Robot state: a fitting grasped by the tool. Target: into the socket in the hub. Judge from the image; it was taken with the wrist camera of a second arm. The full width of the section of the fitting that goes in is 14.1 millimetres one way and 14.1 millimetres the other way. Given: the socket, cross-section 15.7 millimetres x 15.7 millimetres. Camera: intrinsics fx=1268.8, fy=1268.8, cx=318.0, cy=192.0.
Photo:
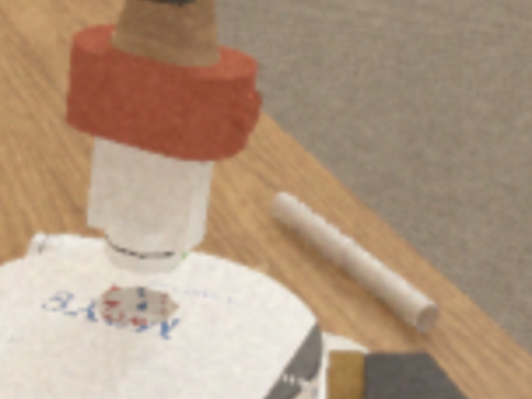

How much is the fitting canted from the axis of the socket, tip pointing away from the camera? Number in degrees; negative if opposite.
0
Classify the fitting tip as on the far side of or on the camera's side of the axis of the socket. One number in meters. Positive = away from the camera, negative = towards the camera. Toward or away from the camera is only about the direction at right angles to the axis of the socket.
+0.0021
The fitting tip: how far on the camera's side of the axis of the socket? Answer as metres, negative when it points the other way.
-0.0021
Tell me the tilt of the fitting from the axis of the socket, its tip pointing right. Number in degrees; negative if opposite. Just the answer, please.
-3
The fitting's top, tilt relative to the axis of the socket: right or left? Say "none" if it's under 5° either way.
none
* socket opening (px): (136, 305)
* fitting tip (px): (142, 258)
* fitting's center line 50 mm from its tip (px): (169, 10)
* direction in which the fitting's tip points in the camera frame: [-0.15, 0.92, 0.37]
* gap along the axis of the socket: 0.0094 m
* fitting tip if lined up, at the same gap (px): (137, 262)
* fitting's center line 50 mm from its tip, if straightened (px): (153, 8)
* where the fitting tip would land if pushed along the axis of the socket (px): (140, 300)
